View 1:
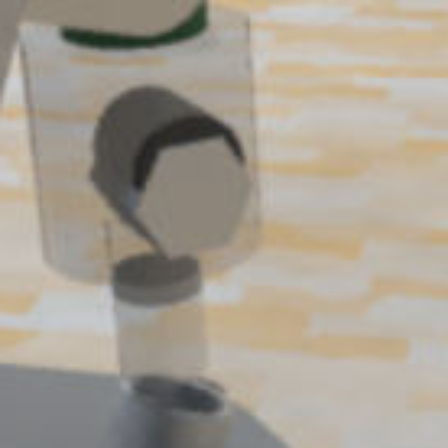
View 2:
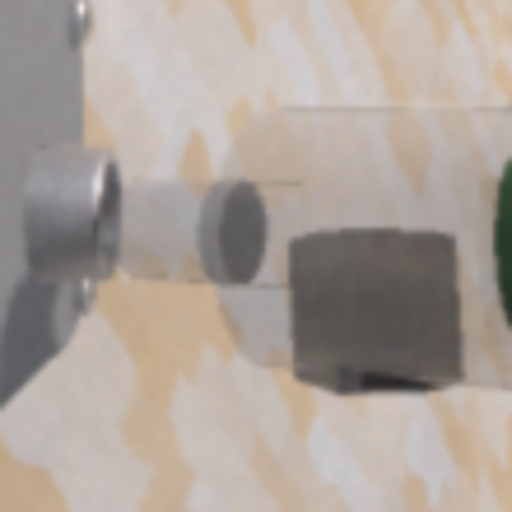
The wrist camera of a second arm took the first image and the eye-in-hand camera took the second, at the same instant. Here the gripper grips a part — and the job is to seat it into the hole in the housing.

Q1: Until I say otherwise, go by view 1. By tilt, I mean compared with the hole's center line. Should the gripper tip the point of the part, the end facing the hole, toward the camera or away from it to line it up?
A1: Toward the camera
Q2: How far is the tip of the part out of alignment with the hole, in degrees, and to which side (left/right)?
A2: 18 degrees, right
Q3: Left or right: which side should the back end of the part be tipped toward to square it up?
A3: Right
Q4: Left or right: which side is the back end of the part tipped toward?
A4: Left
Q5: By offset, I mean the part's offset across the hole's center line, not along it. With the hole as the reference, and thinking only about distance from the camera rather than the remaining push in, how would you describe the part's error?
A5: Closer to the camera than the target
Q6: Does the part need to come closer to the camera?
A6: No.
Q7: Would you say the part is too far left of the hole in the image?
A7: Yes
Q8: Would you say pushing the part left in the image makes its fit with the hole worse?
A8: Yes
